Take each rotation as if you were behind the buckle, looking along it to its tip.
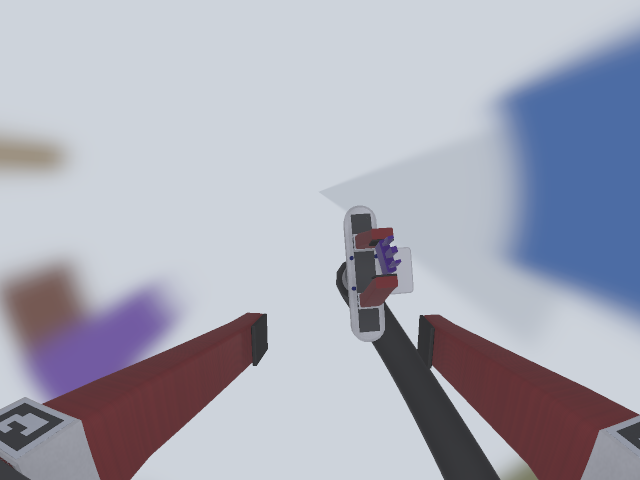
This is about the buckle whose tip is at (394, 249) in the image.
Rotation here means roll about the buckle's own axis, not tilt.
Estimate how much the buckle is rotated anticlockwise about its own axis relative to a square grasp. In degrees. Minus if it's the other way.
-11
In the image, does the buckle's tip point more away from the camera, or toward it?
toward
